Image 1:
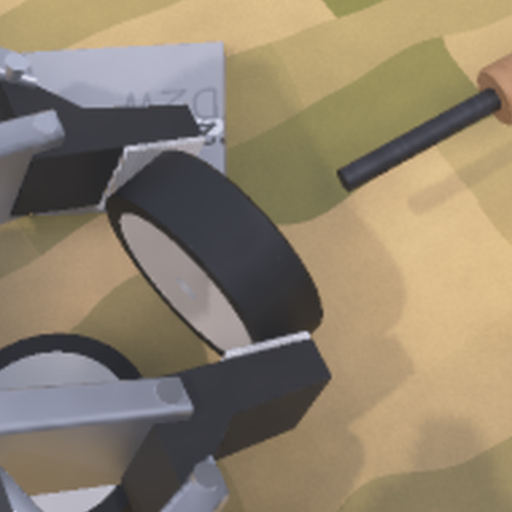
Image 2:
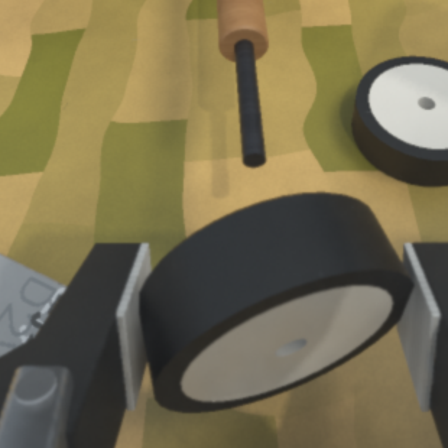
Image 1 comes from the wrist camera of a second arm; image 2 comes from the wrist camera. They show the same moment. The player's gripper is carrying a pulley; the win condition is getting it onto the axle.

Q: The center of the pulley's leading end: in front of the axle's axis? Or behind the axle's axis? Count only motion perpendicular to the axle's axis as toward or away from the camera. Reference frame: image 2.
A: Behind
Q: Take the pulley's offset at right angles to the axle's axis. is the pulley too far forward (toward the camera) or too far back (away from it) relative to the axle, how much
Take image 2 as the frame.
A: too far back, 1.1 mm
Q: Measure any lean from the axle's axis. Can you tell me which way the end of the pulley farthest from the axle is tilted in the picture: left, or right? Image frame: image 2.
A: Right
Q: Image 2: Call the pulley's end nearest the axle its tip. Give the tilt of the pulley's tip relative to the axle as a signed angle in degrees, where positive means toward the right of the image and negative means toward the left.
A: -15°
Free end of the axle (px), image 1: (343, 181)
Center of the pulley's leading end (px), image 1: (241, 238)
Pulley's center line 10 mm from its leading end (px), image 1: (202, 273)
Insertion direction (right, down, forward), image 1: [0.85, -0.45, 0.27]
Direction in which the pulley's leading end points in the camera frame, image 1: [0.69, -0.61, 0.38]
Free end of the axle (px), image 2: (254, 160)
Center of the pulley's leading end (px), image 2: (261, 267)
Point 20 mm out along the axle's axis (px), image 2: (262, 250)
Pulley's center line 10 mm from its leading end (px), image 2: (281, 321)
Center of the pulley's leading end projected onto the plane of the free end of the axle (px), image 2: (252, 164)
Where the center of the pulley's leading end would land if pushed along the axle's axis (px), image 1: (342, 182)
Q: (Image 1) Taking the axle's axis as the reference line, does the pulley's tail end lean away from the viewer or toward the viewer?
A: Toward
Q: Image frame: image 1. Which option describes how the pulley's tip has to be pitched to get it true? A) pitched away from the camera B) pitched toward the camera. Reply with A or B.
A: B
